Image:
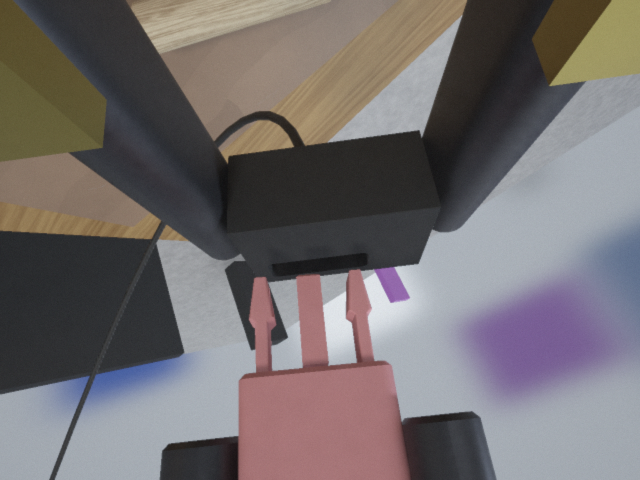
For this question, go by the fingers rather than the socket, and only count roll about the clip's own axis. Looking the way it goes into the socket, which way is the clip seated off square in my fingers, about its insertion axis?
Clockwise
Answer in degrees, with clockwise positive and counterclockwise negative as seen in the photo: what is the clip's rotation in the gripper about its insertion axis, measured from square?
+10°
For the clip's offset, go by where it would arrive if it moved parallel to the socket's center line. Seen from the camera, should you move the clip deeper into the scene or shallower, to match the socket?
Deeper
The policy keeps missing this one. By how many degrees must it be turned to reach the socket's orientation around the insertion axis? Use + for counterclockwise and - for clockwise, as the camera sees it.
7°
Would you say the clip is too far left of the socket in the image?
Yes
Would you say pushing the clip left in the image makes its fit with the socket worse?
Yes
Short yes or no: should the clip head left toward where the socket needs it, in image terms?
No
